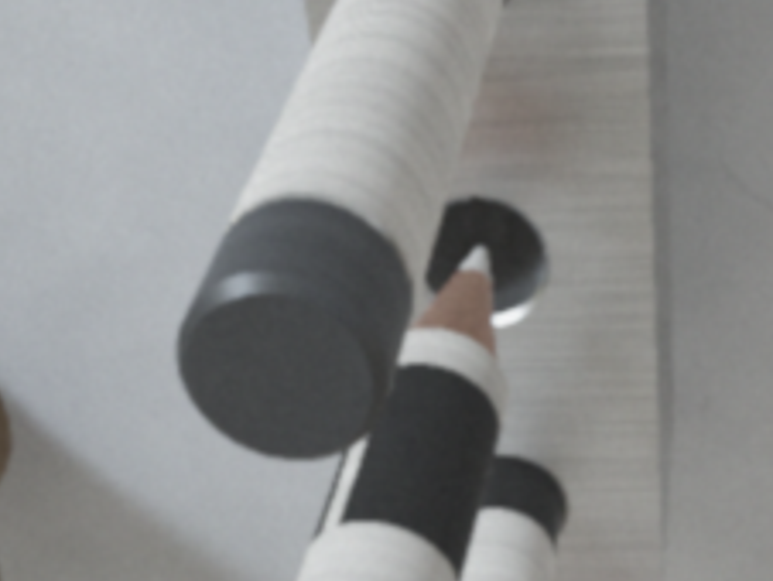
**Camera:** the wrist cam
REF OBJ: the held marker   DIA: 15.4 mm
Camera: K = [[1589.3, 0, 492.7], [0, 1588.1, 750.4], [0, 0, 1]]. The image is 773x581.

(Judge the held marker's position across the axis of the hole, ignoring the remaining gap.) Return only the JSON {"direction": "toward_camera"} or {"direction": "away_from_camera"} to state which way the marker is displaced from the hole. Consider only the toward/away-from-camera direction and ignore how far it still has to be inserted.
{"direction": "toward_camera"}
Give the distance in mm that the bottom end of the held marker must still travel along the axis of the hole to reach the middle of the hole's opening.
8.4 mm
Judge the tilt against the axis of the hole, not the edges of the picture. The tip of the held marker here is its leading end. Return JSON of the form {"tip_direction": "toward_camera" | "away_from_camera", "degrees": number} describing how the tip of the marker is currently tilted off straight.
{"tip_direction": "toward_camera", "degrees": 8}
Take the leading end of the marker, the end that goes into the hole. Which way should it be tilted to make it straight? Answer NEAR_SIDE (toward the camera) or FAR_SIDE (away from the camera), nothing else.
FAR_SIDE
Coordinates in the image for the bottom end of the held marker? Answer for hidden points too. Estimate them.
(481, 253)
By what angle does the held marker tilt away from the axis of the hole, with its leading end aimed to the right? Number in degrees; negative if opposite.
2
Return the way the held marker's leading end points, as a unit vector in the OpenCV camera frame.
[0.18, -0.79, 0.59]
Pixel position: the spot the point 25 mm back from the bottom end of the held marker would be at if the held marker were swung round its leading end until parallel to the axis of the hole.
(453, 366)
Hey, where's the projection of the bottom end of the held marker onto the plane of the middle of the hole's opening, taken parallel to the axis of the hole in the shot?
(489, 220)
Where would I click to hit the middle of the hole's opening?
(480, 262)
